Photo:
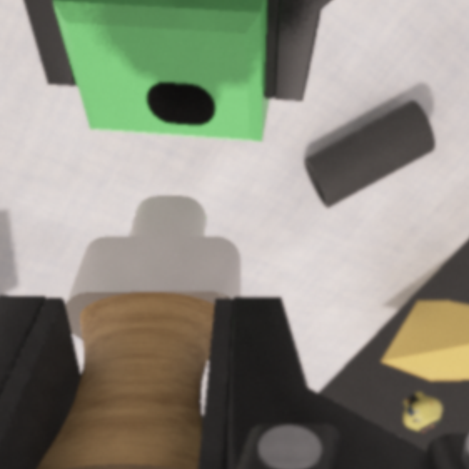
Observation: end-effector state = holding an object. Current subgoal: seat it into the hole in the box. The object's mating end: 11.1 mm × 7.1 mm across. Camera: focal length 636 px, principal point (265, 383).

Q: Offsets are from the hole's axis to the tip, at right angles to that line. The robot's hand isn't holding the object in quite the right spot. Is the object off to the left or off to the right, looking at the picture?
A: It's off to the right.

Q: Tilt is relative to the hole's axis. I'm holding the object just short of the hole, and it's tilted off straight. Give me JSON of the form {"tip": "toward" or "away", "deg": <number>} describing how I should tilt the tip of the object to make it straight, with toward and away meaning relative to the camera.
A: {"tip": "toward", "deg": 20}

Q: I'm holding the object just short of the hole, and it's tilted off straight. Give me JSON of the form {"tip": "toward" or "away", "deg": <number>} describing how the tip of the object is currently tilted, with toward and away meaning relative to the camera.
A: {"tip": "away", "deg": 20}

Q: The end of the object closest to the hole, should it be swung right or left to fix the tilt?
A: It should be swung right.

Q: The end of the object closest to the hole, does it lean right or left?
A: It leans left.

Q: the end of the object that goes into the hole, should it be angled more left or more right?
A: right
